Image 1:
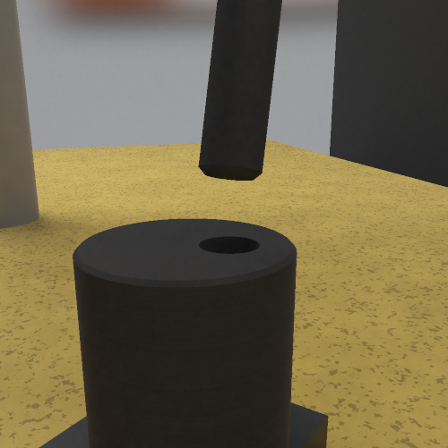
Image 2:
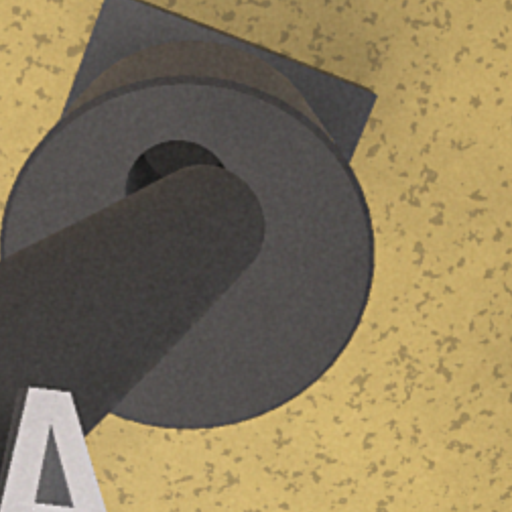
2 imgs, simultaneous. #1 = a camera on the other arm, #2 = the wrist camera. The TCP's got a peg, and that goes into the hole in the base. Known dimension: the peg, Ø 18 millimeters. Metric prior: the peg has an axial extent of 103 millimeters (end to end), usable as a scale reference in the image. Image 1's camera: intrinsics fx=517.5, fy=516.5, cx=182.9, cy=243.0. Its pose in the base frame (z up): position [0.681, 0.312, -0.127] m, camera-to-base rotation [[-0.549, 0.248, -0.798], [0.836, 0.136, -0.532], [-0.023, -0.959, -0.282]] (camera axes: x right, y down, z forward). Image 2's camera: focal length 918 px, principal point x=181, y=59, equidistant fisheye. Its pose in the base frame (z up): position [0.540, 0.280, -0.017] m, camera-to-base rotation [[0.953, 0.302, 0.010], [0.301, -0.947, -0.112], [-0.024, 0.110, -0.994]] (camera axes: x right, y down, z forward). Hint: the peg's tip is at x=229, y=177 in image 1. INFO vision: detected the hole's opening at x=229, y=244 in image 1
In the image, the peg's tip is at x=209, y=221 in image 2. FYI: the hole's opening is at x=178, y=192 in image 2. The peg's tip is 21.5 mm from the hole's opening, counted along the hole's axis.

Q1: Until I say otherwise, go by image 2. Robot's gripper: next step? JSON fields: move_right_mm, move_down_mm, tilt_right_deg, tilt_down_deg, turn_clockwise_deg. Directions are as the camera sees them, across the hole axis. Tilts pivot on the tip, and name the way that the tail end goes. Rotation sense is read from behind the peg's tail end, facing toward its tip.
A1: {"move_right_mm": -5.3, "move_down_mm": 1.0, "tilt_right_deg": 17, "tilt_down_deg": 3, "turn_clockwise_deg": 0}
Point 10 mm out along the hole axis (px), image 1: x=229, y=212
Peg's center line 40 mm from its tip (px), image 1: x=245, y=34
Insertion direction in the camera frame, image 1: [0.02, 0.96, 0.28]
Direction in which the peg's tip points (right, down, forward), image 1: [-0.11, 0.99, 0.02]
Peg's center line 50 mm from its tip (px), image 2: x=68, y=326
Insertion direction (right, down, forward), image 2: [0.02, -0.11, 0.99]
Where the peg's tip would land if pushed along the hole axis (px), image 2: x=208, y=186
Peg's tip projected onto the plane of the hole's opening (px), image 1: x=229, y=249
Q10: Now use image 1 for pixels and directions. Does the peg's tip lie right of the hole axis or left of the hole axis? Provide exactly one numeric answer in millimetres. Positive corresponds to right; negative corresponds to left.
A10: 0.0
